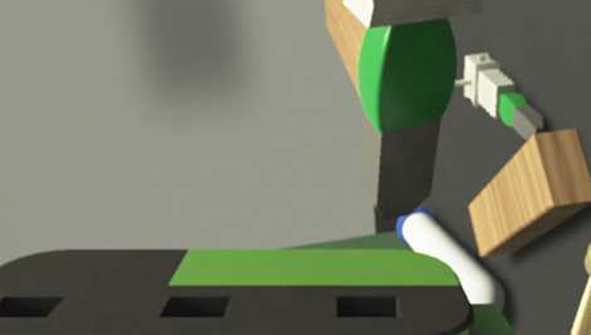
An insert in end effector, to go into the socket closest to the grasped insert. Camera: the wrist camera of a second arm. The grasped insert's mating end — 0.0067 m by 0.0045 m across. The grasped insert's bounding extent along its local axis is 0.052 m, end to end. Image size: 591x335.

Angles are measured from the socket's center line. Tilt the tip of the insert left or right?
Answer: Right
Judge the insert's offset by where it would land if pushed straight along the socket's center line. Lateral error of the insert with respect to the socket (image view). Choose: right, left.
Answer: Right
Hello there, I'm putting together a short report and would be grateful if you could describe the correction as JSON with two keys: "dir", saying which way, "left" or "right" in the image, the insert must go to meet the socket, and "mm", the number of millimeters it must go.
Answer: {"dir": "left", "mm": 2.8}
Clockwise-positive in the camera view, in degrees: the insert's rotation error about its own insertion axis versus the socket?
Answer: -19°
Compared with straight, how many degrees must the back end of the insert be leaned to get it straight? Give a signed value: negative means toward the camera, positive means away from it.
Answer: +21°
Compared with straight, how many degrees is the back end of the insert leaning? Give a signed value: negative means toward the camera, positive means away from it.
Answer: -21°
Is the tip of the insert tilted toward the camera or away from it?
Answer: away
